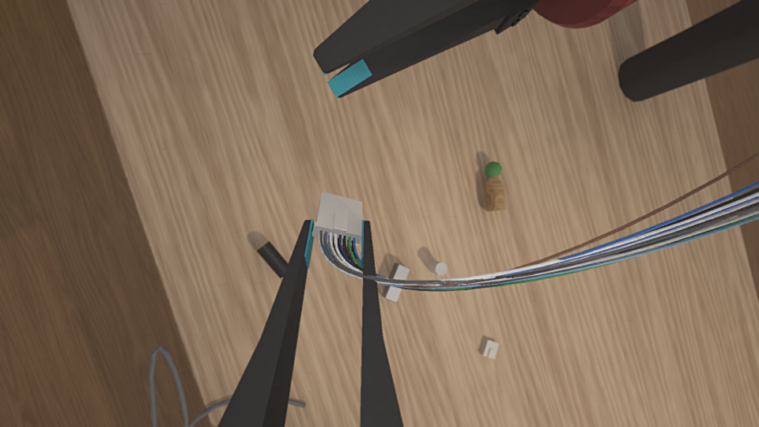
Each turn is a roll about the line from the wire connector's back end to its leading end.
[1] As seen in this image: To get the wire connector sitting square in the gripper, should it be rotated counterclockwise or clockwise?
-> counterclockwise
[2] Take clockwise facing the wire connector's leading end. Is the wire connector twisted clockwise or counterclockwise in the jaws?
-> counterclockwise
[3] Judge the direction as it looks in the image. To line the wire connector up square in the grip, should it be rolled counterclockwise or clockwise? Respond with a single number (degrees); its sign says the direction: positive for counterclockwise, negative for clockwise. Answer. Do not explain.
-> +17.8
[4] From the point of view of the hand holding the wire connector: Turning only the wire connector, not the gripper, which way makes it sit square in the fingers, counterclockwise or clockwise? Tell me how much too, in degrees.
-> 17.8 deg counterclockwise
